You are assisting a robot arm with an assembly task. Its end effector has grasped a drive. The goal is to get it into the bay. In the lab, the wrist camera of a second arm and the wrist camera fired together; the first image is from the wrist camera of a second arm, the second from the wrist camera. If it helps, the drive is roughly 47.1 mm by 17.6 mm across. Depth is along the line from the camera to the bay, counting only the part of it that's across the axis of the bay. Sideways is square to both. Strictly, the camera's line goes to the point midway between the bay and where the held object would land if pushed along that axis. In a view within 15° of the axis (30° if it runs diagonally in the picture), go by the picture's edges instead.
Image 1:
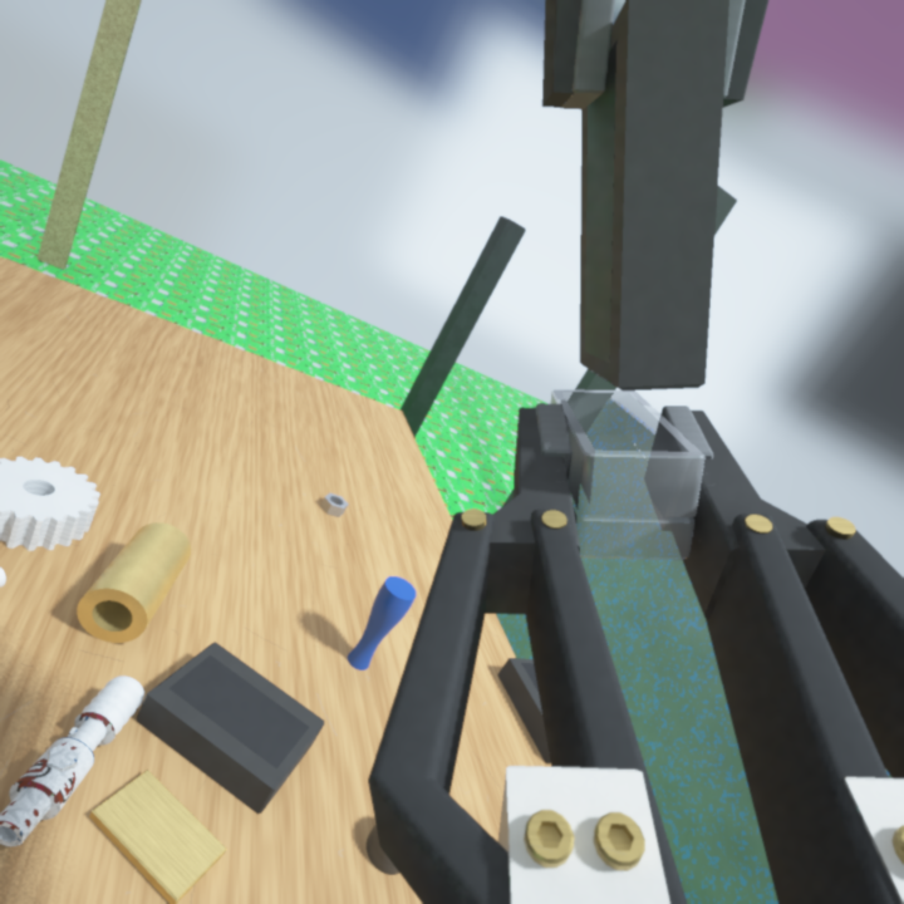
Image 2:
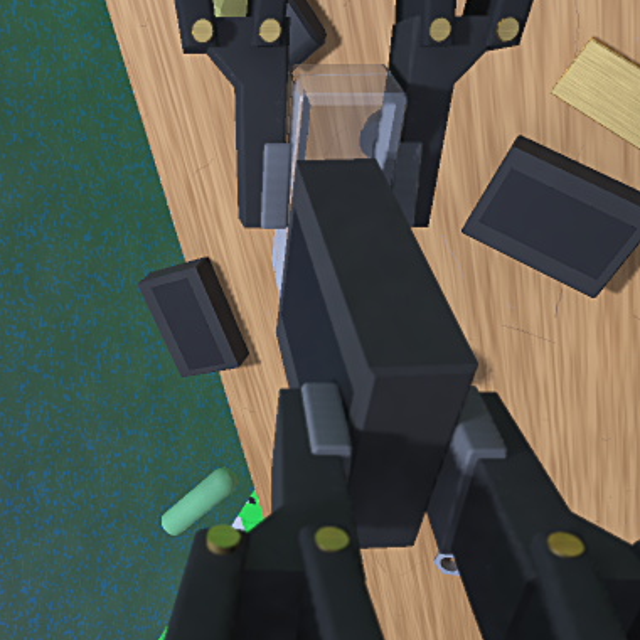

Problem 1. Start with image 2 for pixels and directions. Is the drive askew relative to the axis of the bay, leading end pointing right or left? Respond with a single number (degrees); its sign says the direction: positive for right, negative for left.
-1
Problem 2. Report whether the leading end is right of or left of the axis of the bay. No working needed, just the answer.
Left
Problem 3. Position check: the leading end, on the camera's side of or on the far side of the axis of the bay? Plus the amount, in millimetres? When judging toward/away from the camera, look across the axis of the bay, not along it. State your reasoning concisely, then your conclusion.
Image 2: leading end at (320, 250), bay at (338, 208)
Image 1: leading end at (632, 375), bay at (615, 417)
Let g be the gap along the axis, d the offset away from image 2's camera, and s the offset to the right in image 2
s ≈ -7.1 mm
In image 2 it looks 7.4 mm out along the axis: 0.44 g + 0.9 d + 0.03 s = 7.4
In image 1 it looks 10.4 mm out along the axis: 0.96 g + 0.21 d - 0.17 s = 10.4
Solving: g = 8.7 mm, d = 4.2 mm
So: Far side, 4.2 mm
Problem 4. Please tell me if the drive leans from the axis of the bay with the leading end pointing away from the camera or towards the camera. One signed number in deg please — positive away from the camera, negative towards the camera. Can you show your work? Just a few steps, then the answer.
If it were straight, the drive would be seen about 28° from end-on
It's seen about 34° from end-on
Its rear end leans 34 - 28 = 6° away from the camera, so its leading end points towards the camera
So: -6
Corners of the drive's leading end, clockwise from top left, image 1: (583, 366), (639, 364), (698, 388), (622, 391)
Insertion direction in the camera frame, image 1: [-0.01, 0.94, 0.34]
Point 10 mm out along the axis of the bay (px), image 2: (345, 226)
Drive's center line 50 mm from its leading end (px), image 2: (367, 388)
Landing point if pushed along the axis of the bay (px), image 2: (315, 234)
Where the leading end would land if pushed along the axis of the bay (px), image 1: (628, 409)
